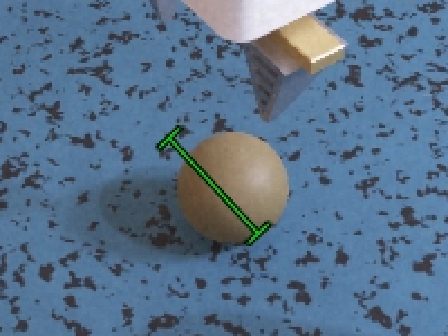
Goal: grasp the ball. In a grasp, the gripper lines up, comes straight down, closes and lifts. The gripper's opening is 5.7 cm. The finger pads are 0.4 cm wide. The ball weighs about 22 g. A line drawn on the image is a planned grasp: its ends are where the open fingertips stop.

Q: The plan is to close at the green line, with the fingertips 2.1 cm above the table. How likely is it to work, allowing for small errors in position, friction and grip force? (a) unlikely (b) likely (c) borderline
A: b
